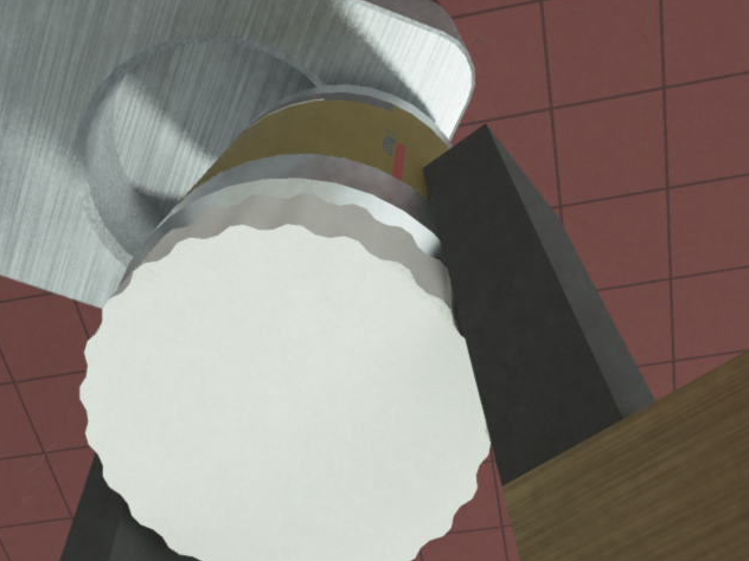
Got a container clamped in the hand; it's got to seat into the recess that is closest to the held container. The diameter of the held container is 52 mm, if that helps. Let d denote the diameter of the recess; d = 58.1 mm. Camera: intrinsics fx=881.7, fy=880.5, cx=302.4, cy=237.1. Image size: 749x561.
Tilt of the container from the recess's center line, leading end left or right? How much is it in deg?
right, 6 degrees

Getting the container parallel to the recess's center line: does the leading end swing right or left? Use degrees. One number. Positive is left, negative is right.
6

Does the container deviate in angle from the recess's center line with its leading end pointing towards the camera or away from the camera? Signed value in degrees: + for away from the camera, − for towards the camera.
6

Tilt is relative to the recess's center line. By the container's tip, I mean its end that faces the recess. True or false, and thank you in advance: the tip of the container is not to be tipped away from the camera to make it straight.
True

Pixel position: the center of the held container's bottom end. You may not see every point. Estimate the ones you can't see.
(343, 207)

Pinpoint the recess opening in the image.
(218, 179)

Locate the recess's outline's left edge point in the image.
(83, 157)

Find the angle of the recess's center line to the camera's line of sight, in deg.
24 degrees

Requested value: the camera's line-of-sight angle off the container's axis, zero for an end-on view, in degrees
18 degrees

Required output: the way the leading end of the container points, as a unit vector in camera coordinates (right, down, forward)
[0.13, -0.33, 0.93]

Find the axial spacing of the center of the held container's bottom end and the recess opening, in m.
0.0060 m

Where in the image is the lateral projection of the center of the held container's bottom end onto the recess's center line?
(214, 190)

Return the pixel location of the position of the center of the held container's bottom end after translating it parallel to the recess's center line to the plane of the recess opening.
(343, 196)
